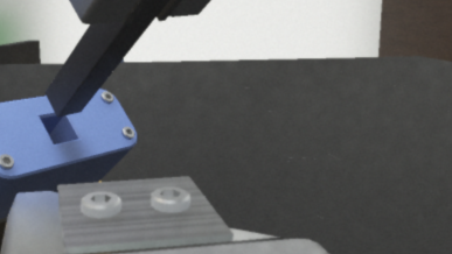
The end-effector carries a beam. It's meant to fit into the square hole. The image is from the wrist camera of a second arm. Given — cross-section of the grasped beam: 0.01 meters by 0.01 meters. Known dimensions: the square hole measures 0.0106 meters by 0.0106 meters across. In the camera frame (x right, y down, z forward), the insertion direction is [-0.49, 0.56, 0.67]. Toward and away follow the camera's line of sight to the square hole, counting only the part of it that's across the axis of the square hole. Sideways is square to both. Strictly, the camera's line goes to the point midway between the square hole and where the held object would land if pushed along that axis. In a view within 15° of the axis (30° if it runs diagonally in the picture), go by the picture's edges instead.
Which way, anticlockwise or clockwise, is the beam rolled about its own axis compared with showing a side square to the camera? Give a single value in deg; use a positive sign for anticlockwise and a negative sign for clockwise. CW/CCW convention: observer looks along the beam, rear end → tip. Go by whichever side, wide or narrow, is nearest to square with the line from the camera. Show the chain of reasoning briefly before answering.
Across its tip, its midline runs from x=56, y=89 to x=69, y=114
Square to the camera, that would run from x=50, y=92 to x=75, y=110
So it's rolled about 35° clockwise
Answer: -35

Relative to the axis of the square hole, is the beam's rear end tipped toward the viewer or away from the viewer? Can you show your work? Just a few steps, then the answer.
If it were straight, the beam would be seen about 46° from end-on
It's seen about 42° from end-on
Its rear end leans 46 - 42 = 4° toward the viewer, so its tip points away from the viewer
Answer: toward

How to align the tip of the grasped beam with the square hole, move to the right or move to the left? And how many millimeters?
4.4 mm right
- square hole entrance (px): x=60, y=127
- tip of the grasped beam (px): x=63, y=101
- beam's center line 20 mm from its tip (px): x=89, y=65
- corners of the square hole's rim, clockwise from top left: x=41, y=117, x=66, y=112, x=80, y=137, x=55, y=143
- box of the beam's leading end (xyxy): [44, 87, 82, 117]
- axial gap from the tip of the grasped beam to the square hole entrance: 9.9 mm
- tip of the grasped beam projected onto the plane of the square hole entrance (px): x=50, y=118
